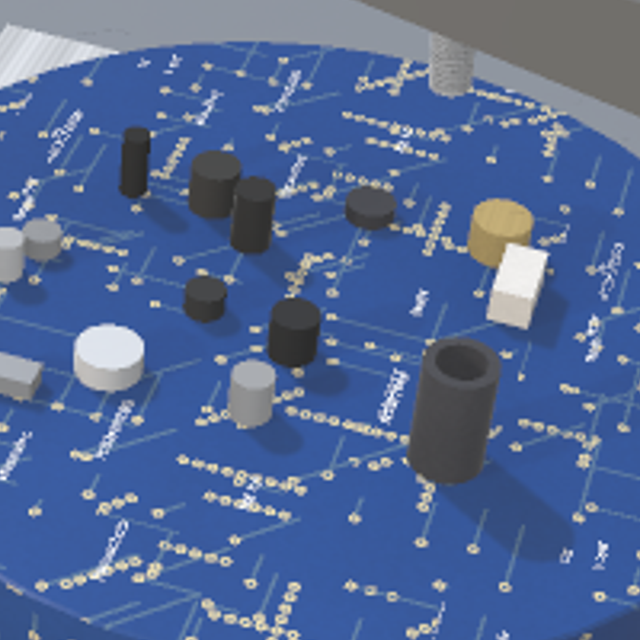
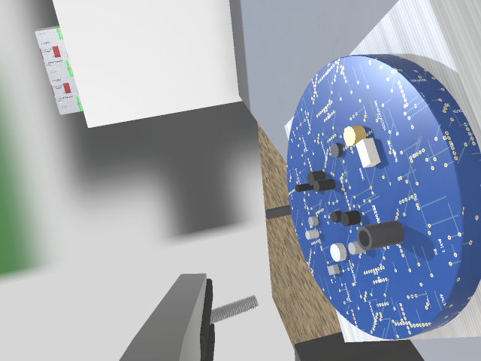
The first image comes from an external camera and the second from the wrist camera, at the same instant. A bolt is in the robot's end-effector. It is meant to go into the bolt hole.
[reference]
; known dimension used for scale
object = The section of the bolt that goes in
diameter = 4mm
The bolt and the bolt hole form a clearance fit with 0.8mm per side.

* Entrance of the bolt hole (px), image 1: (462, 362)
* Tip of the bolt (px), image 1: (450, 84)
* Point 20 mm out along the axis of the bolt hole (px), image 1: (490, 204)
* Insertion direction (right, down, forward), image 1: [-0.15, 0.80, 0.58]
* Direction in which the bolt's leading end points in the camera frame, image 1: [-0.06, 0.75, 0.65]
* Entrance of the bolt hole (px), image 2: (364, 238)
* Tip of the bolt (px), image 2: (255, 301)
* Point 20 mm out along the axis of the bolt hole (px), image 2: (310, 249)
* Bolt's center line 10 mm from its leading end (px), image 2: (224, 312)
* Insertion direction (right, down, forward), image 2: [0.93, -0.12, 0.36]
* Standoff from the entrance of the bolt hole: 40 mm
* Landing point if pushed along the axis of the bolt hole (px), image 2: (367, 274)
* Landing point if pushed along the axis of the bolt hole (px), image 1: (394, 422)
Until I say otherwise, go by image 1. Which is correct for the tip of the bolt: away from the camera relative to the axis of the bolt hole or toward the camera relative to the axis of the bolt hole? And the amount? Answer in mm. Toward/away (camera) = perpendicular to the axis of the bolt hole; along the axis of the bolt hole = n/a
Toward, 11 mm
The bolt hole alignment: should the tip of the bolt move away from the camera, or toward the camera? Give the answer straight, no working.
Away
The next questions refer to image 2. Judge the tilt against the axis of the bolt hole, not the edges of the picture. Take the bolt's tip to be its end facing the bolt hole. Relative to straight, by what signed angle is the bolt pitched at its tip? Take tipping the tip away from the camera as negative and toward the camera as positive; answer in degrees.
+3°
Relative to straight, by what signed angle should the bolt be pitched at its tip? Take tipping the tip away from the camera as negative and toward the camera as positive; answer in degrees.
-3°
